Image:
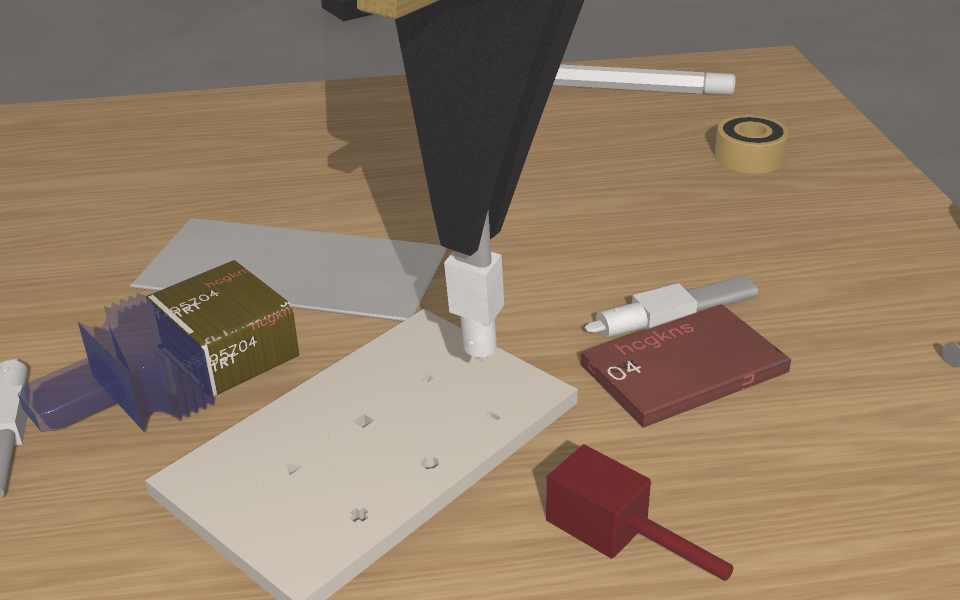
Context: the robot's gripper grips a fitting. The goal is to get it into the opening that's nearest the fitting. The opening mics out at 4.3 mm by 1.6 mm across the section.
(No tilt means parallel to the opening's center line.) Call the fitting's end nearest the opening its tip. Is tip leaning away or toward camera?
away
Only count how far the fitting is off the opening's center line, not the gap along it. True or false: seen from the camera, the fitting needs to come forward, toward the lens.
False
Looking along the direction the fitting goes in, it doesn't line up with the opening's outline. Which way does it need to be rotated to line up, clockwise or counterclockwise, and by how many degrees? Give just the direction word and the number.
clockwise 14
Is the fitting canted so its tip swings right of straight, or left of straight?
Right
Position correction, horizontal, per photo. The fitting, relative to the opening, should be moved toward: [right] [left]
Right
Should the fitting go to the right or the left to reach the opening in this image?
The right
